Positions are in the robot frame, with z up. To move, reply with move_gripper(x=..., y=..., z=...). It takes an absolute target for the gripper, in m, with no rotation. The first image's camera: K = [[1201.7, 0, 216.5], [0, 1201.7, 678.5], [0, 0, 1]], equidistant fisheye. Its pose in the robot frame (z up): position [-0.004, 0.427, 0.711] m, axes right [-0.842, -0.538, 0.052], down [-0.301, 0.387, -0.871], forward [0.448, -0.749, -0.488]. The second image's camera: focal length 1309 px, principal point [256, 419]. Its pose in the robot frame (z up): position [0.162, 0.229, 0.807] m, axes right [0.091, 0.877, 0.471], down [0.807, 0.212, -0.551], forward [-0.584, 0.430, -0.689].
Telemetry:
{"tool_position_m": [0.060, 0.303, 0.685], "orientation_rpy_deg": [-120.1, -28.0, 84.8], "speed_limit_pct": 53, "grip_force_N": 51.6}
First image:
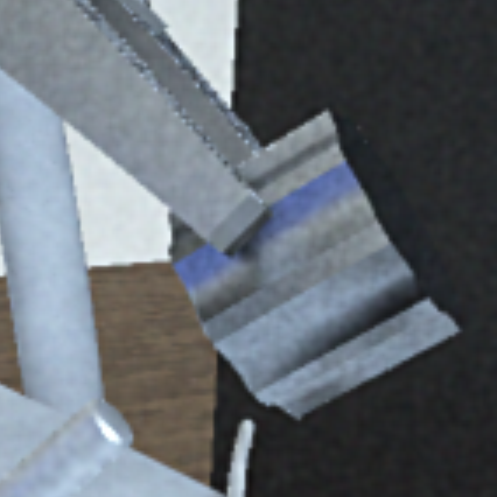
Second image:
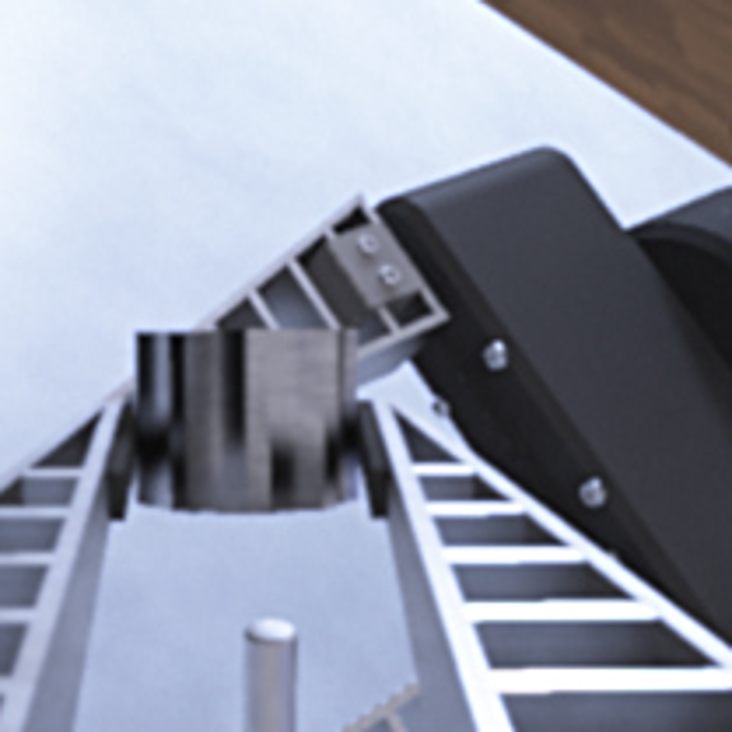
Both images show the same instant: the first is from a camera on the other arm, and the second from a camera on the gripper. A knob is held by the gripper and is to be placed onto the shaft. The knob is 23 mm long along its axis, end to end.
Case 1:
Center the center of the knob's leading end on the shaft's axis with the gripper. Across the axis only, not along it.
move_gripper(x=0.058, y=0.307, z=0.685)

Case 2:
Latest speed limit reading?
53%
